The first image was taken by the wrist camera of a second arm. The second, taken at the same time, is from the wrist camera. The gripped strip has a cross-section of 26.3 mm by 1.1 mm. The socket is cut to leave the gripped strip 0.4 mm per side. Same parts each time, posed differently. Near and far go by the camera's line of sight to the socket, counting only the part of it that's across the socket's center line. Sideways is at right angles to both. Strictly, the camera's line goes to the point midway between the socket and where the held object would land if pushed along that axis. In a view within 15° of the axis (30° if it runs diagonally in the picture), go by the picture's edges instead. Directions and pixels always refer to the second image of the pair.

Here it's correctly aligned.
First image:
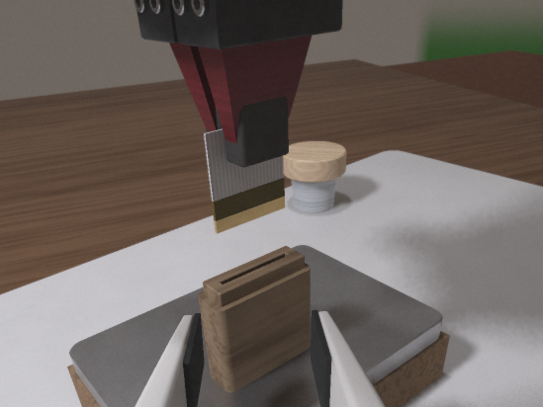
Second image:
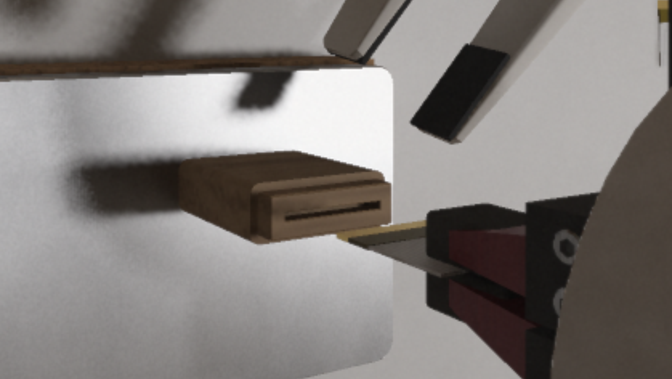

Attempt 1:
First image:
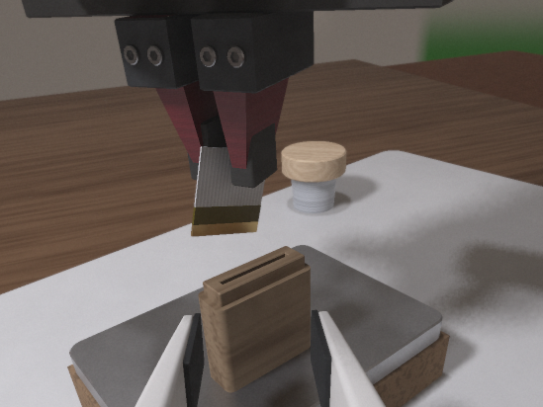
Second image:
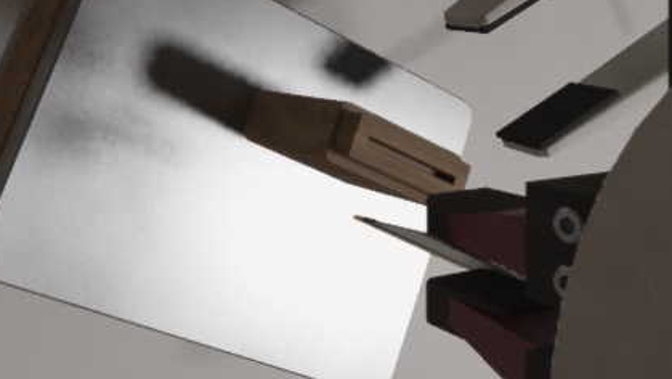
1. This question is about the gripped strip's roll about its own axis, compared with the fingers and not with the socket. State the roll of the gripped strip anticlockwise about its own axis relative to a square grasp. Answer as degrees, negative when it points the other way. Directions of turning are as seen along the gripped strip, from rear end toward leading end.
-25

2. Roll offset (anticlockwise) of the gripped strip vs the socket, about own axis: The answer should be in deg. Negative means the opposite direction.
-3

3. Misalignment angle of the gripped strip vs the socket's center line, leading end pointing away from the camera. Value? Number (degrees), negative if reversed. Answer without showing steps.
15
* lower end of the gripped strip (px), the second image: [406, 240]
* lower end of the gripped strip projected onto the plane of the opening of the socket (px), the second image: [387, 233]

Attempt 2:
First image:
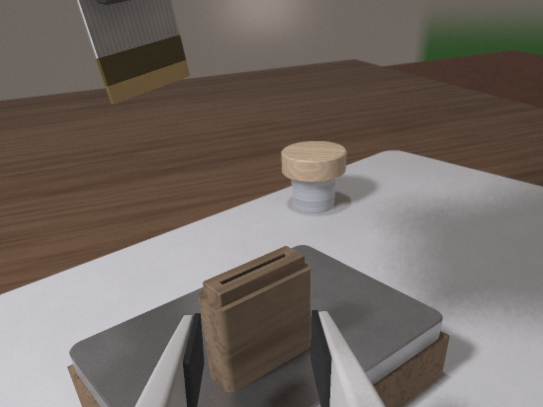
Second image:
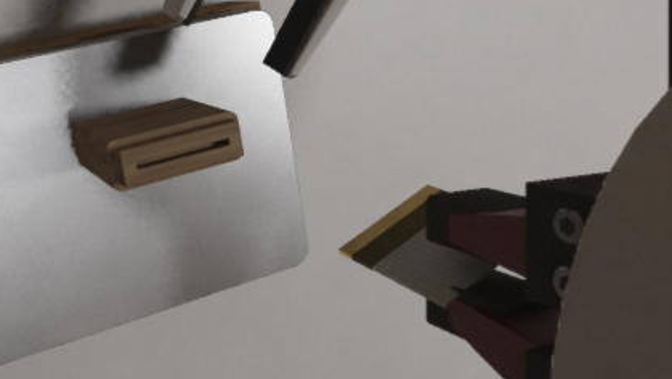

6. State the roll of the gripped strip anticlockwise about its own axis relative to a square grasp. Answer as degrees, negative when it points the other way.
26

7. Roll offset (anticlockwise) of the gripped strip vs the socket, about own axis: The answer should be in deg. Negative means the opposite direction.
15

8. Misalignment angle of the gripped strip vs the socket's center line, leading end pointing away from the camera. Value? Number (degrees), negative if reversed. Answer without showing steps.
-7
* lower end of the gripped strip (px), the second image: [384, 218]
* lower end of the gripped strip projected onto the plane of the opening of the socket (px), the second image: [258, 166]
